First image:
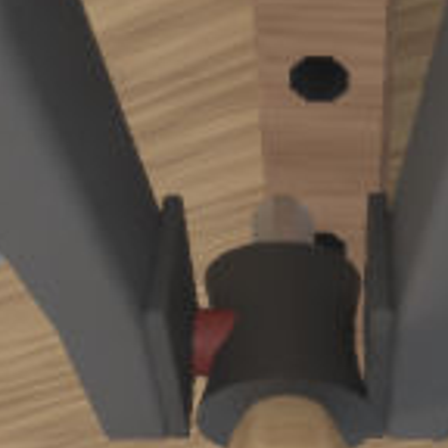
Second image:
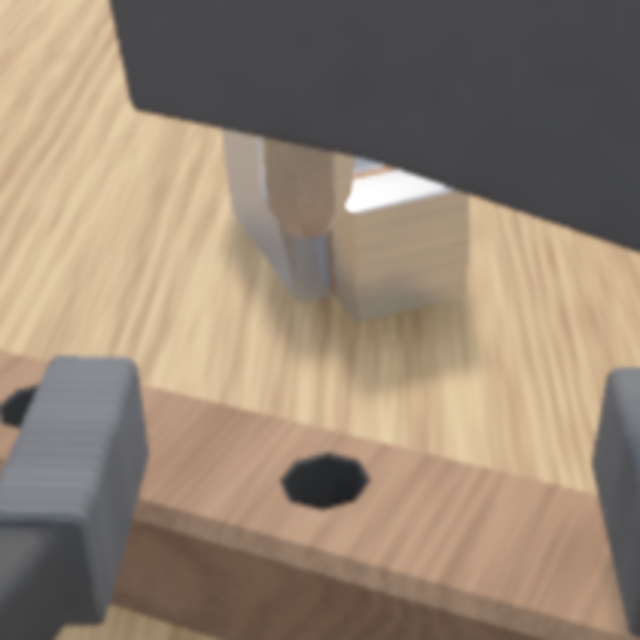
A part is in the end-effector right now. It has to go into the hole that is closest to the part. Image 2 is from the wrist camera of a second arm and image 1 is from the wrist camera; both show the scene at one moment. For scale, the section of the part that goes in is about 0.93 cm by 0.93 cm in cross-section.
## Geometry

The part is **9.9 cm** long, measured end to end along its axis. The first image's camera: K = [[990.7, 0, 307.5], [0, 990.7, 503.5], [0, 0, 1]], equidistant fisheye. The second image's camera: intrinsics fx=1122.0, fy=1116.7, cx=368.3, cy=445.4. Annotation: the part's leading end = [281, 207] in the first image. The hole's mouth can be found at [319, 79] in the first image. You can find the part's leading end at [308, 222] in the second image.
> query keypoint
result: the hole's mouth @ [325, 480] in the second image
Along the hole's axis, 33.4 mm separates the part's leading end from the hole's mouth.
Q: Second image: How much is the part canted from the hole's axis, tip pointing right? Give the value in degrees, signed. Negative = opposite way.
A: -2
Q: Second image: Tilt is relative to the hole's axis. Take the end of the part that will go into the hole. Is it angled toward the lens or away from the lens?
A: Away from the lens
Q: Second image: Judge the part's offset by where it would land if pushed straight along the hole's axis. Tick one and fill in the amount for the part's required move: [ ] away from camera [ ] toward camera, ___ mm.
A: Toward camera, 4 mm
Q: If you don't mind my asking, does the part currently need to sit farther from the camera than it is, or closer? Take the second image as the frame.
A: closer
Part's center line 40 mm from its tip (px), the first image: [285, 393]
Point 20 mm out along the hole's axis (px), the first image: [311, 148]
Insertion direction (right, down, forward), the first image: [0.08, -0.86, 0.50]
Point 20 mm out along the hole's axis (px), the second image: [313, 345]
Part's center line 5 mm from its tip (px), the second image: [306, 183]
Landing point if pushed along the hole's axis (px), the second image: [328, 461]
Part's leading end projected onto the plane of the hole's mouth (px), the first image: [299, 84]
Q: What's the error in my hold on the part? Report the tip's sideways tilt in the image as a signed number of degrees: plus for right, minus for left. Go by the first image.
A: -5°
